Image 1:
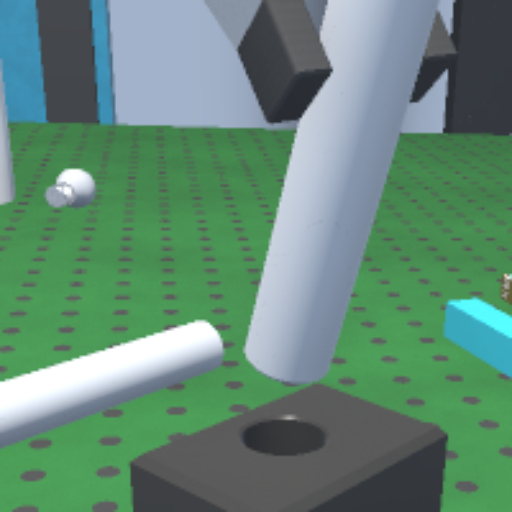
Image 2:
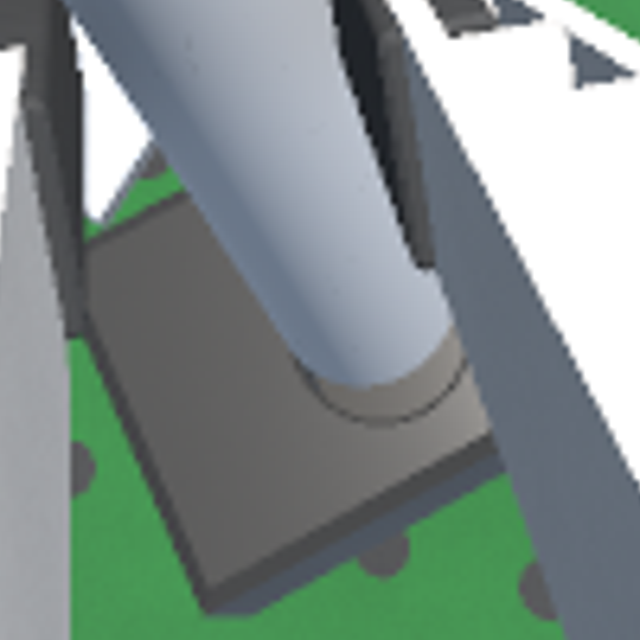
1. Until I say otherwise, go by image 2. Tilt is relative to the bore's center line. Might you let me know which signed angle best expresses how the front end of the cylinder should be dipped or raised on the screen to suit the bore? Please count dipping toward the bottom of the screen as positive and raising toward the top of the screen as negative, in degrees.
-13.3°

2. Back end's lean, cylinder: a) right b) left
b

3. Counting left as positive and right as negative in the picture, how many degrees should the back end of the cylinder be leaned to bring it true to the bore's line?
-8.0°
